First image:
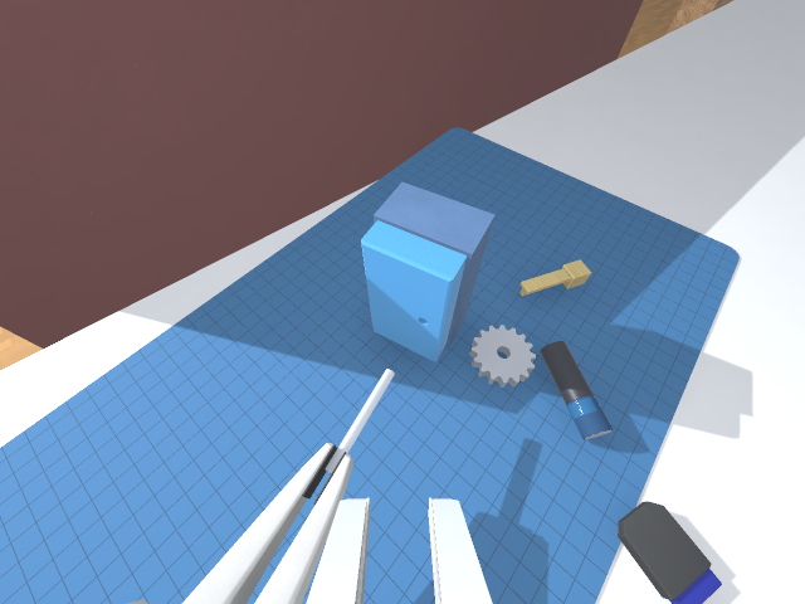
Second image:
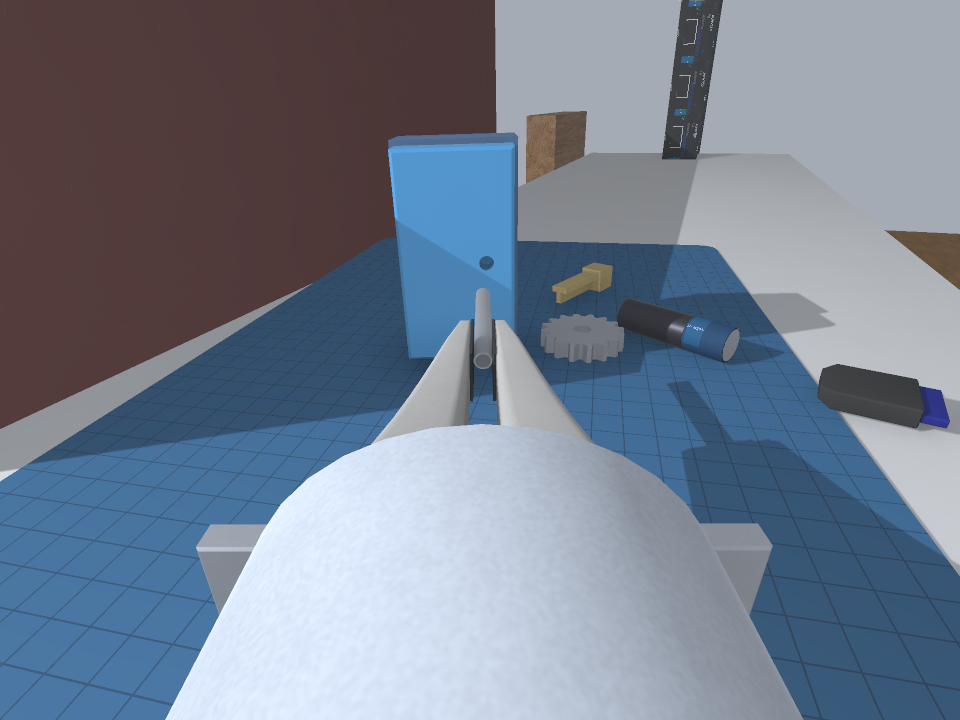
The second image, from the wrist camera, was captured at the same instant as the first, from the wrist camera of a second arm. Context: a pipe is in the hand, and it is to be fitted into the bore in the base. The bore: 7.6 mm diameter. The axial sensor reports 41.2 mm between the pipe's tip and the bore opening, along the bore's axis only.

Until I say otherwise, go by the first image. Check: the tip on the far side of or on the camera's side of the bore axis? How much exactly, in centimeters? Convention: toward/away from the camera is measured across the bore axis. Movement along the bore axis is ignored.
0.3 cm to the far side
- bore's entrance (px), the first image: (423, 321)
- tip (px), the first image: (390, 371)
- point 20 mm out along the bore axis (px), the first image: (409, 344)
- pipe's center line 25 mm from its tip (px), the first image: (369, 406)
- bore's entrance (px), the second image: (486, 263)
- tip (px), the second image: (482, 294)
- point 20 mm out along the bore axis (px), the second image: (486, 274)
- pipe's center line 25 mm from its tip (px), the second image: (482, 315)
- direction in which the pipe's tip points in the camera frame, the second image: [0.00, -0.45, 0.89]
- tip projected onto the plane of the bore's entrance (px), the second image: (482, 267)
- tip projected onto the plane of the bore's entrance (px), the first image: (420, 322)
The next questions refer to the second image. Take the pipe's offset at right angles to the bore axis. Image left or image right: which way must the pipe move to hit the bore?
Image right
